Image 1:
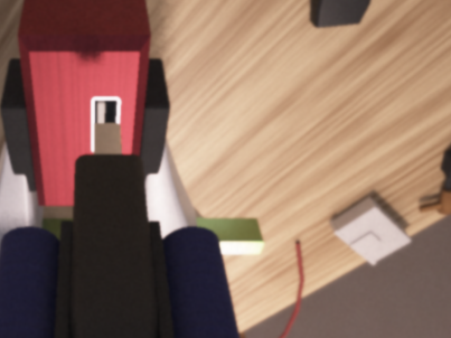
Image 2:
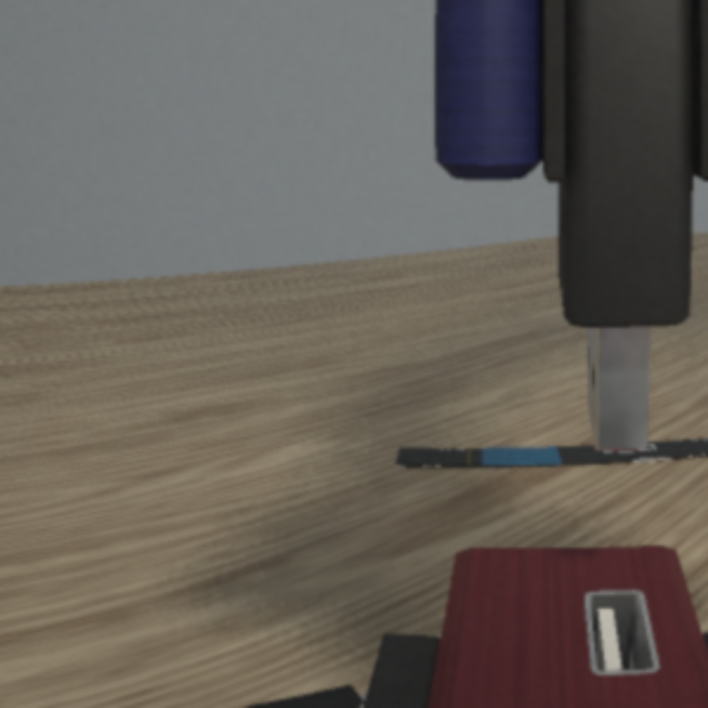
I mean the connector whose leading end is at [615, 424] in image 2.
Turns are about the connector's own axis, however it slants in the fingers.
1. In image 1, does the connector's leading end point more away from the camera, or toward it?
Away
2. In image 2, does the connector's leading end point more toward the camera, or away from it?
Away
